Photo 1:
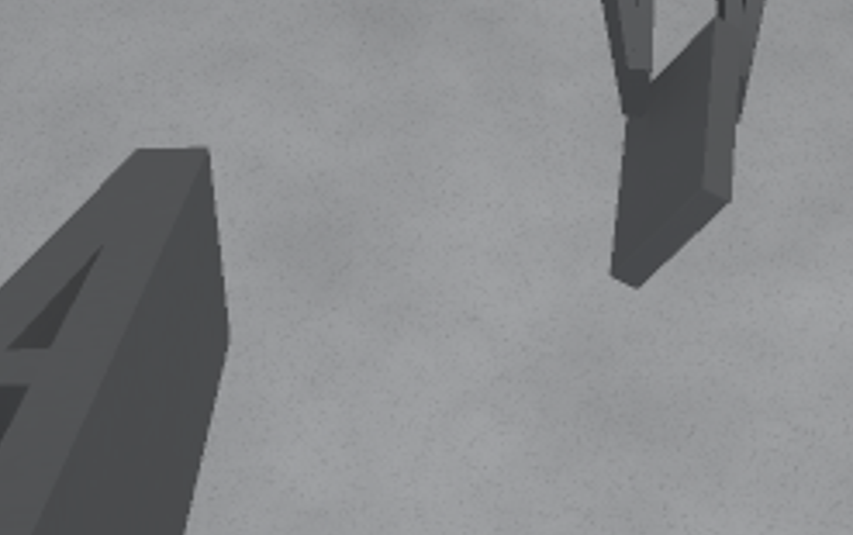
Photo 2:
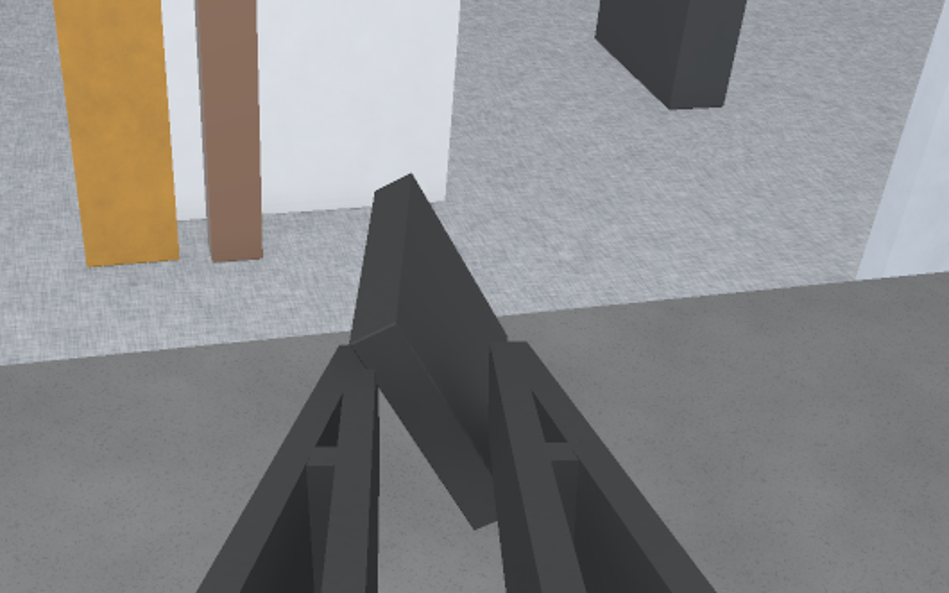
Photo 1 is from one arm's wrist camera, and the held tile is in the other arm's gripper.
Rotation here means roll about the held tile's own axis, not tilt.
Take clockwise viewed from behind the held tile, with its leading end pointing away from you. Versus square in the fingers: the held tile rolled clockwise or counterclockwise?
Counterclockwise
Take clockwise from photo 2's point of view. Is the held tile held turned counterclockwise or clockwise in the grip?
Counterclockwise
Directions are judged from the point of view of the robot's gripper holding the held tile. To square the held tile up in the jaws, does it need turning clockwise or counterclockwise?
Clockwise
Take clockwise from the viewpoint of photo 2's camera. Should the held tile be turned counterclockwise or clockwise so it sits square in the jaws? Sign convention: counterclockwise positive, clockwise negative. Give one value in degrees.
-28
